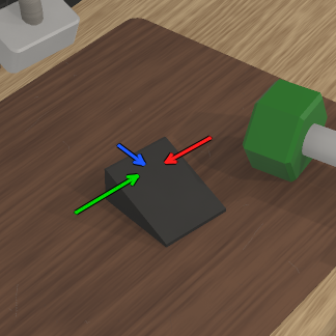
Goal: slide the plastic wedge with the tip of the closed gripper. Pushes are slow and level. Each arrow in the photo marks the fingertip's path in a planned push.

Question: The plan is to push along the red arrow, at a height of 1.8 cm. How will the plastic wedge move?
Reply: It slides, and turns counterclockwise by about 10° (seen from above).
